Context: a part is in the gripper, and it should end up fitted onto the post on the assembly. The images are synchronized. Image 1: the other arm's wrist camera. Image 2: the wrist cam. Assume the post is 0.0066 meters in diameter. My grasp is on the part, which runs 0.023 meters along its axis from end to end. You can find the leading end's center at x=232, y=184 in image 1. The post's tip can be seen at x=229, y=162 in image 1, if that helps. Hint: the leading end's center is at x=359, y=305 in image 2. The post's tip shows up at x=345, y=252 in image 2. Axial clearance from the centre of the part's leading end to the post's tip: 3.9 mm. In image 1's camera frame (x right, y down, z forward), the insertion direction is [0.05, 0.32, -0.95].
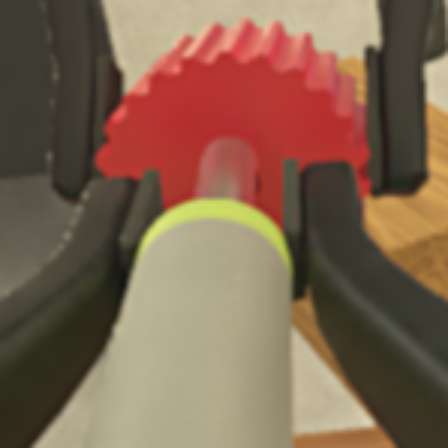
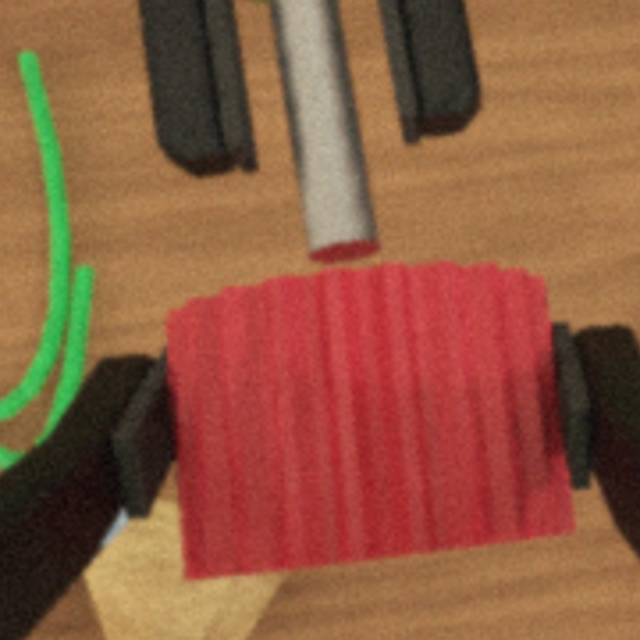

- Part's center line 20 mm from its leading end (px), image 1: x=249, y=138
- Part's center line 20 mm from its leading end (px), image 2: x=381, y=526
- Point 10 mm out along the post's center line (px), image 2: x=363, y=361
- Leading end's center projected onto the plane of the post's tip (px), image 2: x=352, y=264
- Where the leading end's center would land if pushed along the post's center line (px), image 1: x=231, y=196
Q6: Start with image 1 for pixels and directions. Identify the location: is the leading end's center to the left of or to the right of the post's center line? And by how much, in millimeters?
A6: Right, 0.7 mm
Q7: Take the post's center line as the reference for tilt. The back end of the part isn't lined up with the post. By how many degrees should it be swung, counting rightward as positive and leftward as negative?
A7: -4.6°
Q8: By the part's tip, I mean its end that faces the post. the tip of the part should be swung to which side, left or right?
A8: right
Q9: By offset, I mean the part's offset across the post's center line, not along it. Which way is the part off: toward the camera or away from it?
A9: Away from the camera, 4.4 mm.
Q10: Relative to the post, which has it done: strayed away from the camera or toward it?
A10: away
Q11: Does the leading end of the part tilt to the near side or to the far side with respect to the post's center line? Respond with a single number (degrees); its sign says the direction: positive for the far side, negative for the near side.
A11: -2.5
